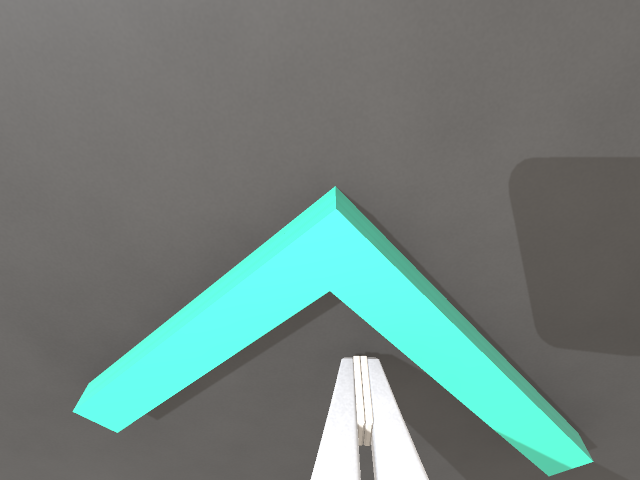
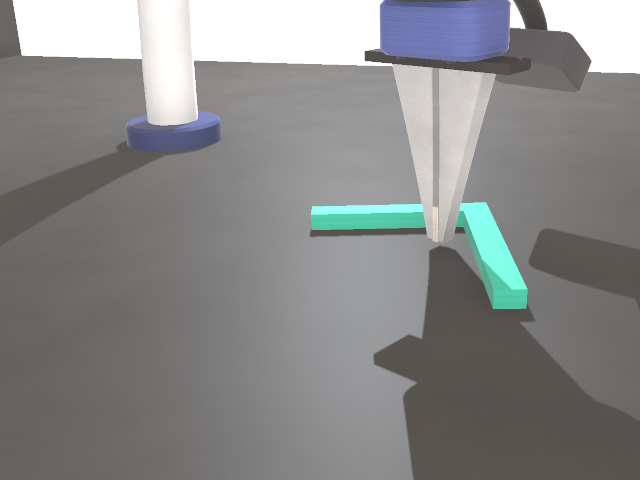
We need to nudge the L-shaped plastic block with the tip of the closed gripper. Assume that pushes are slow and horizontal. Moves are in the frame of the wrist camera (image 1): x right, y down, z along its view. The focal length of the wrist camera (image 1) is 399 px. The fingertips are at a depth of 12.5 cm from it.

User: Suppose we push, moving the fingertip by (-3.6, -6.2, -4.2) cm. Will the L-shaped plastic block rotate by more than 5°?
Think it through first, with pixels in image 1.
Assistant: The push goes from (359, 366) to (207, 132).
In image 1, it goes mostly up.
The center of mass is at (353, 356).
The push's line passes through the center of mass.
Pushing up, through the center of mass, slides it with almost no turn.
Answer: No.

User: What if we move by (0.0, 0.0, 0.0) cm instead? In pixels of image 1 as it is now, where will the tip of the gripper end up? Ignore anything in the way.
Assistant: (359, 366)
